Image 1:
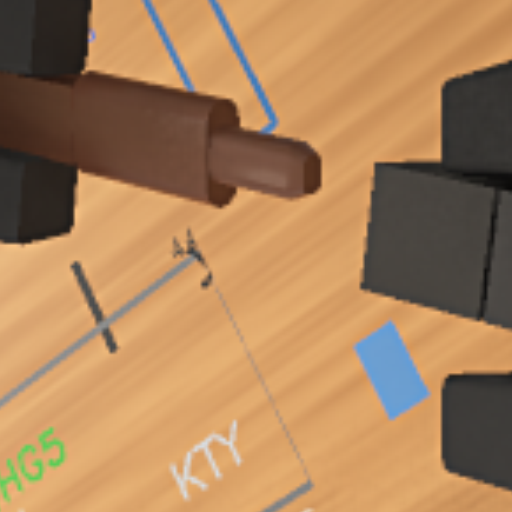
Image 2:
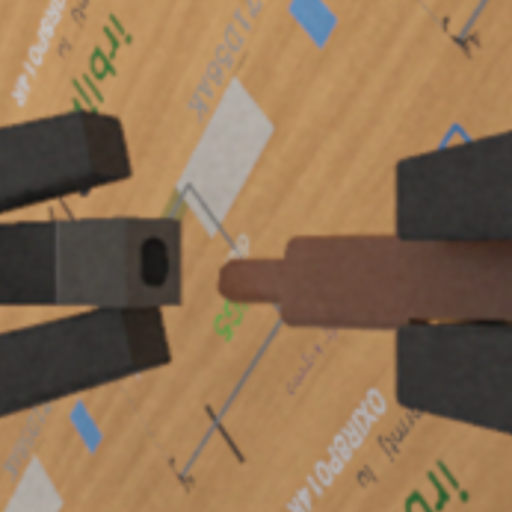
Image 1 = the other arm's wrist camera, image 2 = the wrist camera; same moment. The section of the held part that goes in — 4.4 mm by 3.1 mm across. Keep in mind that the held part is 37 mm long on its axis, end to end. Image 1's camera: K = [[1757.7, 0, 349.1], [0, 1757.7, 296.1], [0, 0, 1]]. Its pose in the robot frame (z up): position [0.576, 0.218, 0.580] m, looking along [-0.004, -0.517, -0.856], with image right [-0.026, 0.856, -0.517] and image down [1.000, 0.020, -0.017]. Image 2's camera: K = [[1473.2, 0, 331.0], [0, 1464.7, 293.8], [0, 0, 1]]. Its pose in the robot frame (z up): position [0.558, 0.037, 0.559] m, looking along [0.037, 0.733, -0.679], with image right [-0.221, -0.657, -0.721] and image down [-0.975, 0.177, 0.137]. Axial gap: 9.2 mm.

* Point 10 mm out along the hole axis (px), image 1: (294, 198)
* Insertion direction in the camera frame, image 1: [0.77, 0.21, -0.60]
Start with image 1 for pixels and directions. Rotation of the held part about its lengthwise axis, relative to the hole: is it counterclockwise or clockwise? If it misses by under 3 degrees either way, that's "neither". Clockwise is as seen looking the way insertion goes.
Clockwise
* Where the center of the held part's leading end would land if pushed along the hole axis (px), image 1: (411, 196)
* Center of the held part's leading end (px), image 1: (312, 174)
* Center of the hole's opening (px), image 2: (154, 262)
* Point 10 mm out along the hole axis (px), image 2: (225, 261)
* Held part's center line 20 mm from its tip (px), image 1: (123, 130)
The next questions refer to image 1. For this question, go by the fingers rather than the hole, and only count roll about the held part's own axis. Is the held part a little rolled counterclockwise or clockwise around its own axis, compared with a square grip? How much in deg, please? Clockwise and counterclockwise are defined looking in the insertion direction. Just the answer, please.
8 degrees clockwise
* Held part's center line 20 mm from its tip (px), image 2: (387, 282)
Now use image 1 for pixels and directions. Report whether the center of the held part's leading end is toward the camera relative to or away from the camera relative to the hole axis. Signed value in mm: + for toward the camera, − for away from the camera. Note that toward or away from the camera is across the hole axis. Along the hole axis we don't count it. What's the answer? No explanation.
-0.5
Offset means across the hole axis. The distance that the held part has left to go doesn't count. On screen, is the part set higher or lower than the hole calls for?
higher
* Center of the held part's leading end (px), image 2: (226, 280)
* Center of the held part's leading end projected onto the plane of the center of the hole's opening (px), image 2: (160, 281)
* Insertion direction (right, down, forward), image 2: [-0.76, 0.00, 0.65]
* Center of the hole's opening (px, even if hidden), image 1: (400, 223)
